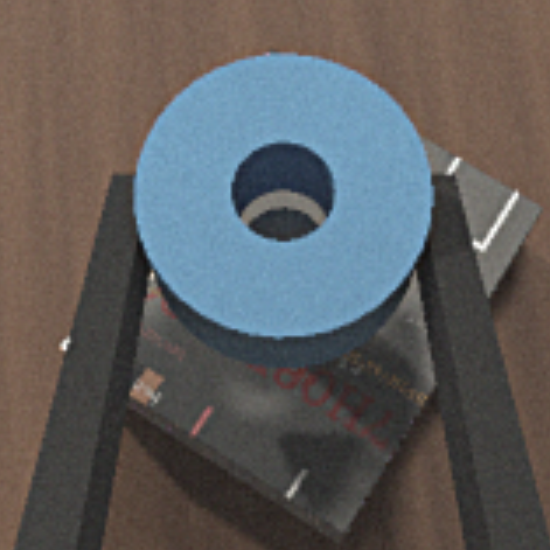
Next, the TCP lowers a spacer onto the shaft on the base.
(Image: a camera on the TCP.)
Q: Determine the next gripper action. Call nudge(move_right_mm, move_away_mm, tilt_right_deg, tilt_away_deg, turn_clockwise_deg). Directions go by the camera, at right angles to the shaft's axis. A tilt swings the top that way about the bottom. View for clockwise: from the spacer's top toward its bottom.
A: nudge(0.0, -0.2, 0, 0, 0)

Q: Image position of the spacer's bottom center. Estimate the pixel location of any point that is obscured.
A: (283, 235)

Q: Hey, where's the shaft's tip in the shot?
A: (283, 248)

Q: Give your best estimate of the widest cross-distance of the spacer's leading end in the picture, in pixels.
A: 269 px

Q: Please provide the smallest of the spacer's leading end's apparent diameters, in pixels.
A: 256 px

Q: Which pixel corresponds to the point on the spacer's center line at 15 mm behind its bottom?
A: (283, 200)

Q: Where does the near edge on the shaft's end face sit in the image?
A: (283, 290)

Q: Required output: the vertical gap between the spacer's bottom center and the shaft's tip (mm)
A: 5.3 mm

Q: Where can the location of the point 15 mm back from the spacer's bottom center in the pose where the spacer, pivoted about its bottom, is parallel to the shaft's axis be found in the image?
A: (283, 200)
